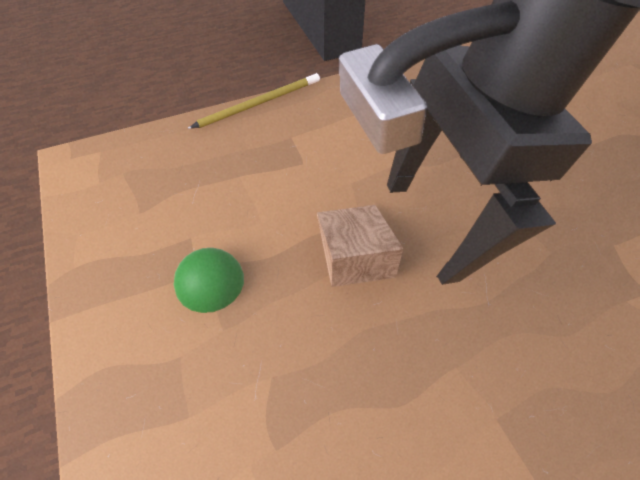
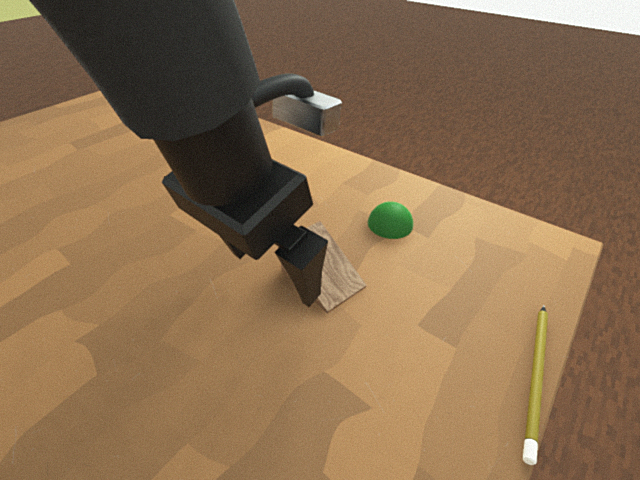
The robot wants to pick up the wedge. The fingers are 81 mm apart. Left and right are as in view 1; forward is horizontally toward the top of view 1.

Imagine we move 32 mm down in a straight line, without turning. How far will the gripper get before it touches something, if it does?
About 25 mm
